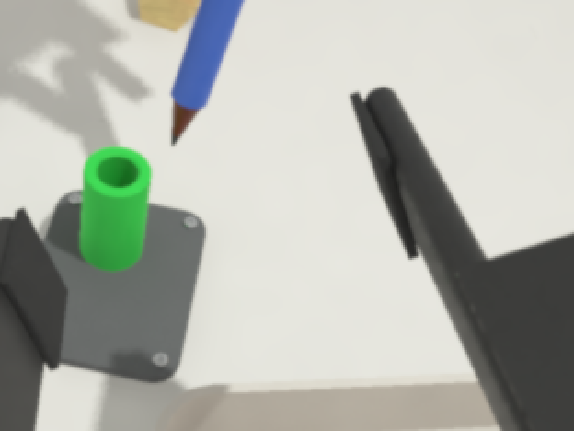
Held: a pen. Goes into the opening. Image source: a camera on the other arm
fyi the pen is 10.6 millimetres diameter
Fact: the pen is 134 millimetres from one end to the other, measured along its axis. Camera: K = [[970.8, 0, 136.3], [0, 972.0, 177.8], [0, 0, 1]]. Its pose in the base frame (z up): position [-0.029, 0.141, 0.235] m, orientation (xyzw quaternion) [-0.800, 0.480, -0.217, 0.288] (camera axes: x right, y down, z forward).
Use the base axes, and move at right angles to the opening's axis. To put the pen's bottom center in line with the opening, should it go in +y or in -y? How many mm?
+y, 9 mm
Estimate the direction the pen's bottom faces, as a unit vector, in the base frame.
[-0.24, 0.08, -0.97]
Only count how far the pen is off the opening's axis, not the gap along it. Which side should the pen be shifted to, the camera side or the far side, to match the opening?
The camera side, 12 mm.
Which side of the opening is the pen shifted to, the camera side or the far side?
The far side, 12 mm.
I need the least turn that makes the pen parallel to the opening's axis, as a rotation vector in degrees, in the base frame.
[-5, -14, 0]
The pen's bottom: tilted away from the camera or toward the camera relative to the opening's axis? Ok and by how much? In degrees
Toward, 11°
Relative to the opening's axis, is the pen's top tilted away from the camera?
Yes
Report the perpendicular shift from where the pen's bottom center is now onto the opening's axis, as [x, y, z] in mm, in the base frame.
[-16.3, 9.2, 0.0]
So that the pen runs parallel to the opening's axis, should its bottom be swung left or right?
Right
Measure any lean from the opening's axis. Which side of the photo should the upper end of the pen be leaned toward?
The left.
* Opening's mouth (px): (117, 170)
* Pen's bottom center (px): (172, 145)
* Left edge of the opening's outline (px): (96, 167)
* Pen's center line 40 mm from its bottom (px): (214, 23)
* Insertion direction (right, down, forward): [-0.07, 0.67, 0.74]
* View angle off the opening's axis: 43°
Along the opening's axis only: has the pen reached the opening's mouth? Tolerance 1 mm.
Yes
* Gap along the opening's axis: 0 mm
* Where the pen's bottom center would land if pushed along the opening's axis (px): (172, 145)
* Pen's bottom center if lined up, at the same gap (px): (117, 169)
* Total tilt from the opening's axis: 15°
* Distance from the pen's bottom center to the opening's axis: 19 mm
